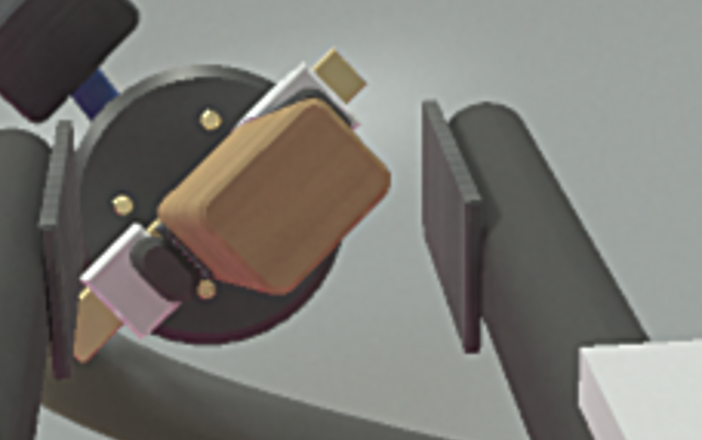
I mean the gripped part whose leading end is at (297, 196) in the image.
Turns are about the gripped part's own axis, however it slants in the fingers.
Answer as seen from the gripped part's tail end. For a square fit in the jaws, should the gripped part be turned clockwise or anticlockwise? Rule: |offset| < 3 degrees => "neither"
neither
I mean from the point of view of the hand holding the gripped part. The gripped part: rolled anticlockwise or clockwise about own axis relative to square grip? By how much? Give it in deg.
0 degrees
